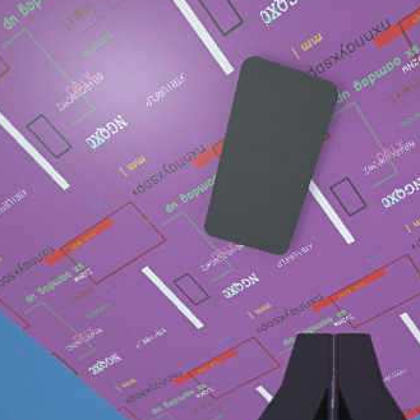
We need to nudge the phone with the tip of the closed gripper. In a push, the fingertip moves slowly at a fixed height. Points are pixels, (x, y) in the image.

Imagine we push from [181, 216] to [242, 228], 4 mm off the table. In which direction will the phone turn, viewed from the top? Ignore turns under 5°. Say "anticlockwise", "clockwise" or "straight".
anticlockwise
